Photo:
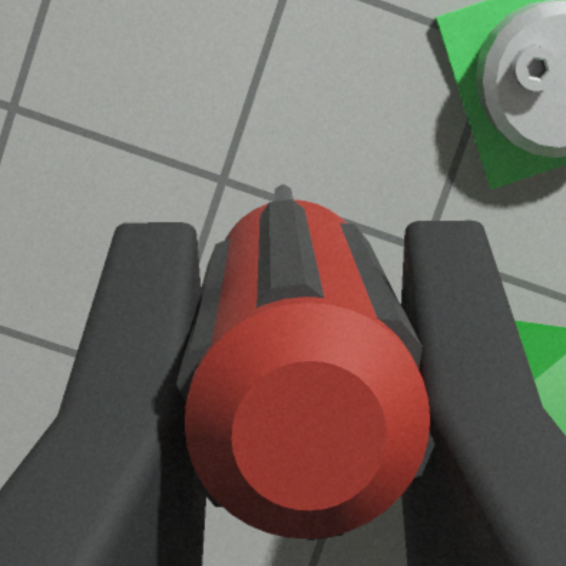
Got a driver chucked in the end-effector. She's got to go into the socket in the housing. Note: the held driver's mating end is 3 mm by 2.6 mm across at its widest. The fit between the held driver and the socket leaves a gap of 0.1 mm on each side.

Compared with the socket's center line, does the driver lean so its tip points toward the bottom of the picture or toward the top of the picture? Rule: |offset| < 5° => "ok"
ok
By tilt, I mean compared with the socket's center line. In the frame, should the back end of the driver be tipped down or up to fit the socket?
down
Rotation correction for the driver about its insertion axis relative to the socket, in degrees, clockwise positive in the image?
-19
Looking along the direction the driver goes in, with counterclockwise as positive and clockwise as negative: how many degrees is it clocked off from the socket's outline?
-19°
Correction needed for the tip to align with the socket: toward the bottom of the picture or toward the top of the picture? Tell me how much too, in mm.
up, 19 mm
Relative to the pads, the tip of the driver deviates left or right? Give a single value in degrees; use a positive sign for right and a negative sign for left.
-1
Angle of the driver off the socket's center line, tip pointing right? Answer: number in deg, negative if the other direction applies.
0
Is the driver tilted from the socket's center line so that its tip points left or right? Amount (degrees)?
0°
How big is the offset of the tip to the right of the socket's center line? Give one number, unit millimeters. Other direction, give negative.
-40
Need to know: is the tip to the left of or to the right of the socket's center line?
left
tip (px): [283, 193]
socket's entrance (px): [537, 68]
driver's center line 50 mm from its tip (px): [288, 238]
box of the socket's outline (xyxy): [527, 59, 547, 78]
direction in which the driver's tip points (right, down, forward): [-0.10, -0.20, 0.98]
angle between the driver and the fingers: 30°
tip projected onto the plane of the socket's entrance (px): [283, 191]
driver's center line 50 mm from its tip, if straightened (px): [286, 256]
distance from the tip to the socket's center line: 45 mm
